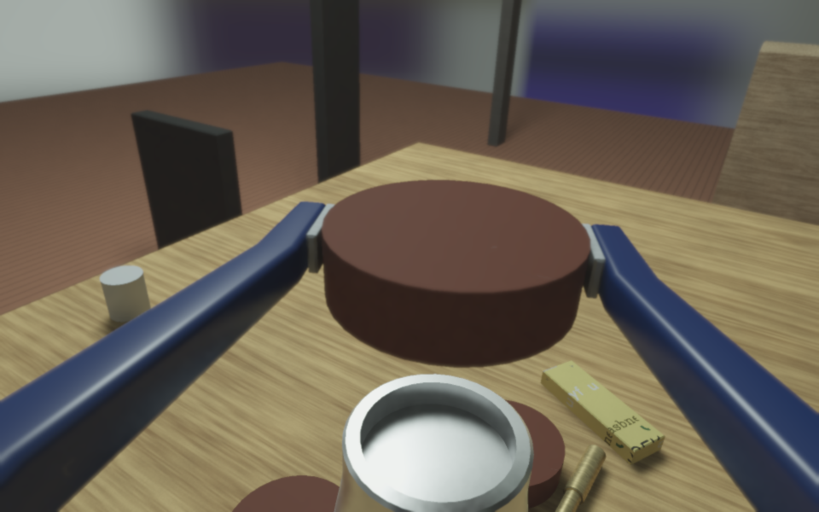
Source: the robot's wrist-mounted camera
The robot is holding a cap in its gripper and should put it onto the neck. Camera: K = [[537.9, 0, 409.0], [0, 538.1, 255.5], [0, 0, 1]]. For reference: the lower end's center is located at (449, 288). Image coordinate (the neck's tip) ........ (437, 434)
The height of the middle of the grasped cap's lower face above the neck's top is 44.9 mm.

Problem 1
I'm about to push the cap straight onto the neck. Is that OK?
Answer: Yes. It's lined up and straight, so guide it straight on.
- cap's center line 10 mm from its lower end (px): (452, 249)
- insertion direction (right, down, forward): [-0.04, 0.89, 0.46]
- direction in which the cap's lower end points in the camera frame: [-0.03, 0.89, 0.46]
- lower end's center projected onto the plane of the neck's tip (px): (437, 433)
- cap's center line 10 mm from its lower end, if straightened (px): (452, 249)
